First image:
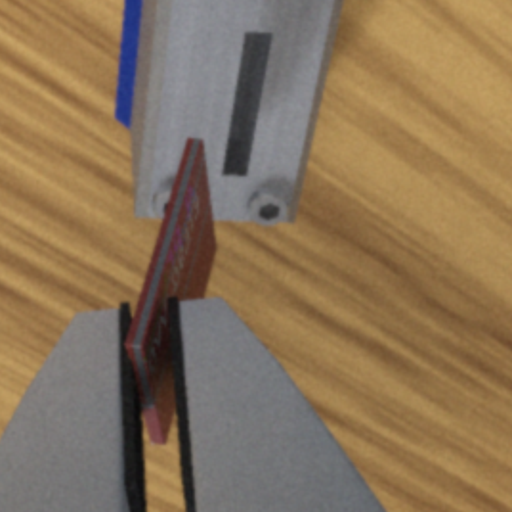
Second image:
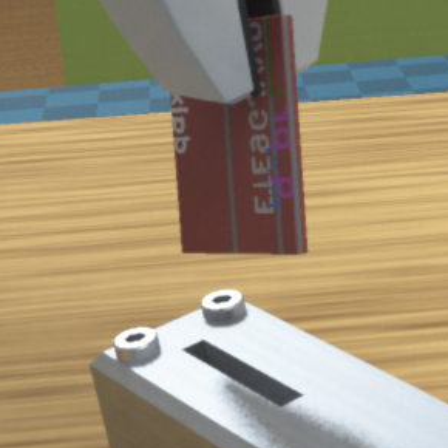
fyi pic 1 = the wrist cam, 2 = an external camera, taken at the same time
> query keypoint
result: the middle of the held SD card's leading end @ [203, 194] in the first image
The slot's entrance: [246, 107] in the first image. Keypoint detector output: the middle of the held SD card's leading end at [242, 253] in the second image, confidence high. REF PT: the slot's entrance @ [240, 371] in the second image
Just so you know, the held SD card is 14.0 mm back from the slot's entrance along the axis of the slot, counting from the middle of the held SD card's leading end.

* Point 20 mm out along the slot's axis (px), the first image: [262, 196]
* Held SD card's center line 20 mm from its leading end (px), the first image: [169, 315]
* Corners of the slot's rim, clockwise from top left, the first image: [245, 31], [272, 32], [246, 176], [221, 175]
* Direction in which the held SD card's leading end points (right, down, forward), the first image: [0.21, -0.75, 0.63]
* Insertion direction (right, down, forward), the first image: [-0.09, -0.62, 0.78]
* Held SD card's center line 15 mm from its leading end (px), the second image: [235, 145]
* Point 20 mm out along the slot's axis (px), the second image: [213, 240]
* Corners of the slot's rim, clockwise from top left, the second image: [180, 349], [203, 339], [305, 395], [280, 407]
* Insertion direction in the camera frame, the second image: [0.13, 0.90, 0.41]
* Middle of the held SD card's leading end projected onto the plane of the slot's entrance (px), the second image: [260, 341]
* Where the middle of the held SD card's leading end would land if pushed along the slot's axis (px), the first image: [195, 133]
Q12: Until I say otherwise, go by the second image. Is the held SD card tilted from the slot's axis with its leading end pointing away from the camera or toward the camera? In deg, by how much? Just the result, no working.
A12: Toward, 19°
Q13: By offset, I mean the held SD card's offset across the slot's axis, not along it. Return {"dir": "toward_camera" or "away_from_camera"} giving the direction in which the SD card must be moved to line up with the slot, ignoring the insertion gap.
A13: {"dir": "toward_camera"}
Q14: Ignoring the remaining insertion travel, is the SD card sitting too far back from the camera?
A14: Yes.
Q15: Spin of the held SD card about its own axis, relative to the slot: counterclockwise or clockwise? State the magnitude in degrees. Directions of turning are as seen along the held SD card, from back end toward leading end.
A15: Counterclockwise, 11°
